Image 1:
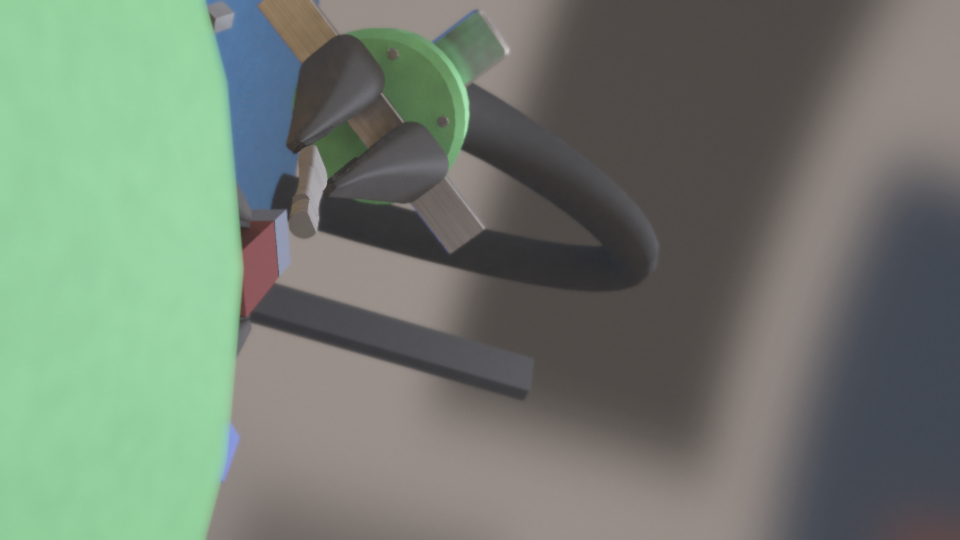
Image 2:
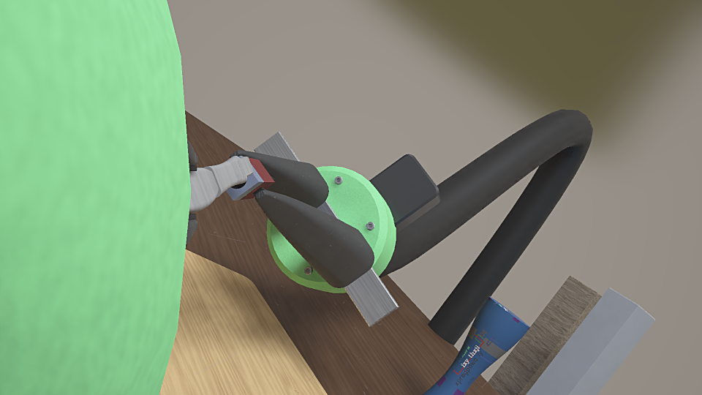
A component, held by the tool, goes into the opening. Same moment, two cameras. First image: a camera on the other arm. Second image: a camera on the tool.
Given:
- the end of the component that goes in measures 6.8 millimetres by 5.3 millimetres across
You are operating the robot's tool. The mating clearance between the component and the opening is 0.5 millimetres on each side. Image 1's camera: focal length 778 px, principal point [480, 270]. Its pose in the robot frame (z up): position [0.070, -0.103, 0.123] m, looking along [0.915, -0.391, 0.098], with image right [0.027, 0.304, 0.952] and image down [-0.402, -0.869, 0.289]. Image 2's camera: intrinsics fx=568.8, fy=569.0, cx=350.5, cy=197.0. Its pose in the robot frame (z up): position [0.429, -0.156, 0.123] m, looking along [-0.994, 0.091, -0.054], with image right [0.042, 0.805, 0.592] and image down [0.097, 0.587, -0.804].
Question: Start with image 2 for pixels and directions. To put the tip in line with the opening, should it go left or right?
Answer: left

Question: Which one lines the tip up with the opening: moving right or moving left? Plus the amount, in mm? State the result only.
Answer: left, 5.7 mm

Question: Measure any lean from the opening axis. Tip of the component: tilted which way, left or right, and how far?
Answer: 4.0° to the right

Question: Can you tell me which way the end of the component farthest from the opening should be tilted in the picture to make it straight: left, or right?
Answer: Right

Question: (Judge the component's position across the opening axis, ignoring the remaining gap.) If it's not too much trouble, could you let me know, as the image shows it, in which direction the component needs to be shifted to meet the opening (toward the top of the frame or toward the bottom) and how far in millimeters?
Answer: Toward the bottom of the frame, 4.0 mm

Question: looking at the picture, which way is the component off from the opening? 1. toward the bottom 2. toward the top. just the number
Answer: 2

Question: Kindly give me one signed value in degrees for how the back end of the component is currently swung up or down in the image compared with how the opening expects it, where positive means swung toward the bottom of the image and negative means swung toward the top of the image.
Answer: +9.6°

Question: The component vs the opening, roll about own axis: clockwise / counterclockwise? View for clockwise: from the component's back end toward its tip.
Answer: clockwise

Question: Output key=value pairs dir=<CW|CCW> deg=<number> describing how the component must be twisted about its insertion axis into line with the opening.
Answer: dir=CCW deg=17.1
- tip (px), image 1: [304, 225]
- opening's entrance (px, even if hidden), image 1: [260, 236]
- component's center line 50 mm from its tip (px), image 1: [313, 166]
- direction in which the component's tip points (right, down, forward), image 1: [0.15, 0.38, -0.91]
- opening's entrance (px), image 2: [236, 178]
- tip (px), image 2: [246, 166]
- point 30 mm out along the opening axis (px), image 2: [212, 177]
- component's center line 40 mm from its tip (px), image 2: [203, 185]
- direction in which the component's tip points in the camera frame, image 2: [0.12, -0.19, 0.98]
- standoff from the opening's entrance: 9.5 mm
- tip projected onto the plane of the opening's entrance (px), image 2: [252, 167]
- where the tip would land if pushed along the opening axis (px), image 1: [294, 236]
